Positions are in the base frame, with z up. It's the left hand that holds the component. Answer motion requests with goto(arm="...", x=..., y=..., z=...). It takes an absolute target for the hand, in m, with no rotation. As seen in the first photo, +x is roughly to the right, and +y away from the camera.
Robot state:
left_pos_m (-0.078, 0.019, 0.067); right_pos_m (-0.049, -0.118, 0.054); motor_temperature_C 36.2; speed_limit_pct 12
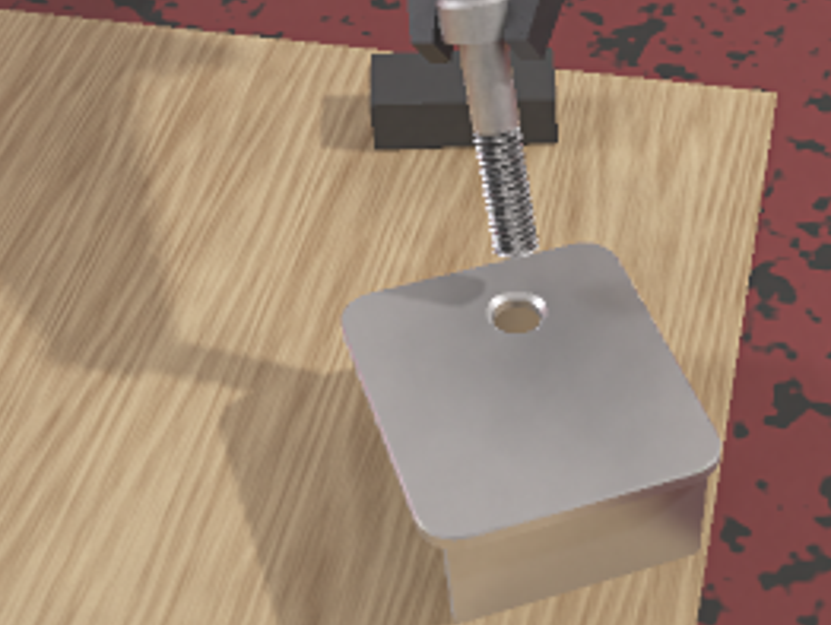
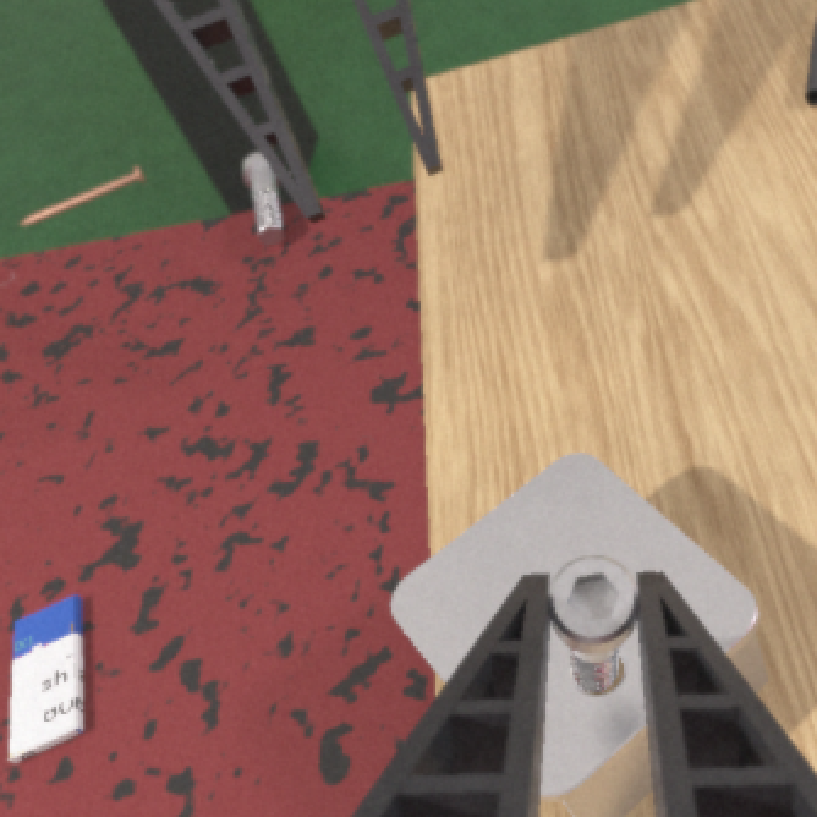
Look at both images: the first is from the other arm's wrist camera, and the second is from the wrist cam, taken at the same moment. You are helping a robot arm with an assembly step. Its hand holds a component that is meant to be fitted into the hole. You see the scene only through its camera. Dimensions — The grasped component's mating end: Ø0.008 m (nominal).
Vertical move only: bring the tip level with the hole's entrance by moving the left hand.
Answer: goto(arm="left", x=-0.078, y=0.019, z=0.058)

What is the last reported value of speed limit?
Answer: 12%
